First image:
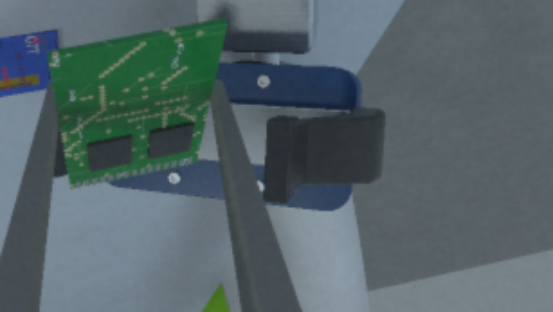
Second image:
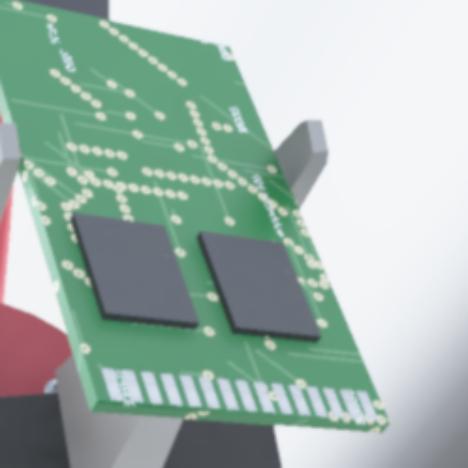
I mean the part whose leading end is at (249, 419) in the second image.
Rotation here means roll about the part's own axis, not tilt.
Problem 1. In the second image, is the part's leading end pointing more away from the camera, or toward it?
toward
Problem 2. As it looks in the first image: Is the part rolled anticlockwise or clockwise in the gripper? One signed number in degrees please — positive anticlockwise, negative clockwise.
13
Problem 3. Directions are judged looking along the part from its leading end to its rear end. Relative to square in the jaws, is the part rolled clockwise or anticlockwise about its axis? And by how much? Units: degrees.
13° clockwise
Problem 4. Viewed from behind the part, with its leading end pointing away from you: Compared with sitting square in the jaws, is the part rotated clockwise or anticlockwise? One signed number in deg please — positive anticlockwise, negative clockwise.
13
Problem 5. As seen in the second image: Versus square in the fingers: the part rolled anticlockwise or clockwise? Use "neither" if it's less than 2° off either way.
clockwise
